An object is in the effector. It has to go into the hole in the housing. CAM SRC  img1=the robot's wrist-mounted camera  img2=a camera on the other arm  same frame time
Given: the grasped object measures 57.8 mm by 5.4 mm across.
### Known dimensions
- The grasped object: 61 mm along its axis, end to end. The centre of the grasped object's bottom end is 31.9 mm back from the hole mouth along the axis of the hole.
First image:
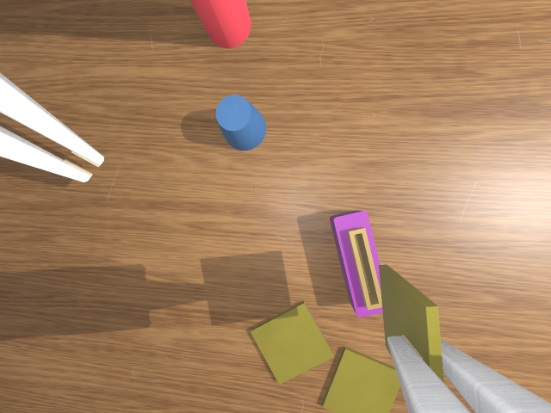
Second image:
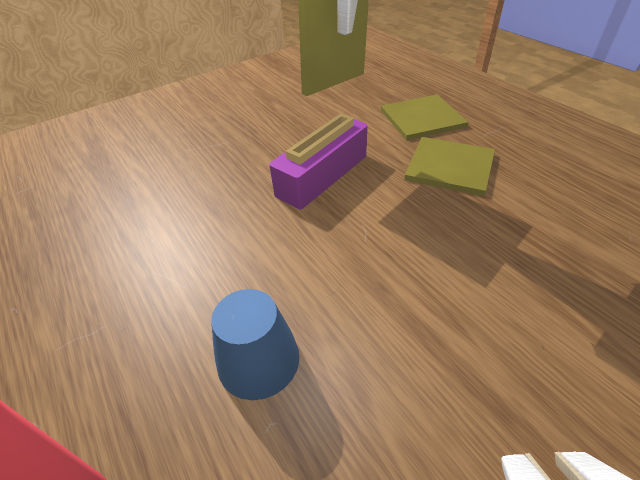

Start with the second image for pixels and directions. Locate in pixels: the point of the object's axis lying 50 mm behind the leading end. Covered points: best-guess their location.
(335, 6)

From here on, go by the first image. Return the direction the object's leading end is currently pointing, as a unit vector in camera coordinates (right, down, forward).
[0.08, -0.07, 0.99]

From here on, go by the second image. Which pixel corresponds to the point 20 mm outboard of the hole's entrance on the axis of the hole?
(320, 109)

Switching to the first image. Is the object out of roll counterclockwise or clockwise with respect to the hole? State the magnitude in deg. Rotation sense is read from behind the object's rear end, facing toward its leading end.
Clockwise, 7 deg

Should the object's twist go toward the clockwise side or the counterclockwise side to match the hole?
counterclockwise

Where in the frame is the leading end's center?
(386, 305)

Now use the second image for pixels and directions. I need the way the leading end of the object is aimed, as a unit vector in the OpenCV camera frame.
[0.01, 0.74, 0.68]

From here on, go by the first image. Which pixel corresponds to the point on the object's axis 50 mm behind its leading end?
(424, 354)

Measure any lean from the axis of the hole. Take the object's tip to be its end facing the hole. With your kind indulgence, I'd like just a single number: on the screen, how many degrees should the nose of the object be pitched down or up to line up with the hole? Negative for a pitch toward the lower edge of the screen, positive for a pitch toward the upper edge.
-4°

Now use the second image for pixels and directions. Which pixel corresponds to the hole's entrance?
(321, 133)

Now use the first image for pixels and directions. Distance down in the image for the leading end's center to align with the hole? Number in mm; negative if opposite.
-17.2

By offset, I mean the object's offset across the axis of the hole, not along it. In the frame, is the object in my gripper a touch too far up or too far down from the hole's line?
down

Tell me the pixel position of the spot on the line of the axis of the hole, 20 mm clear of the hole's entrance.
(373, 275)

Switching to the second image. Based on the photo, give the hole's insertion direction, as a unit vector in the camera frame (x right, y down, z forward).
[0.05, 0.70, 0.71]

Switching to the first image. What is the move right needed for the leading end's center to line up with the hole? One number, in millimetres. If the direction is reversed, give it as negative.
-4.7

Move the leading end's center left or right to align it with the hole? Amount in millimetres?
Left, 4.7 mm

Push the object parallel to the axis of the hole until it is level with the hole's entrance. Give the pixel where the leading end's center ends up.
(372, 290)

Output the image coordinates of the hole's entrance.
(366, 269)

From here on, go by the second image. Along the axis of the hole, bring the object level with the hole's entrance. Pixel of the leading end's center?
(335, 123)

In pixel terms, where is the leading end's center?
(334, 83)

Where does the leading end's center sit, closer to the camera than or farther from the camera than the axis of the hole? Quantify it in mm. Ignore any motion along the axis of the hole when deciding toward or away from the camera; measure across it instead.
Farther, 14.1 mm

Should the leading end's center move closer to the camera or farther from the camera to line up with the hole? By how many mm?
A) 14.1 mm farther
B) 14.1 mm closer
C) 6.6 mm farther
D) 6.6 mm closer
B
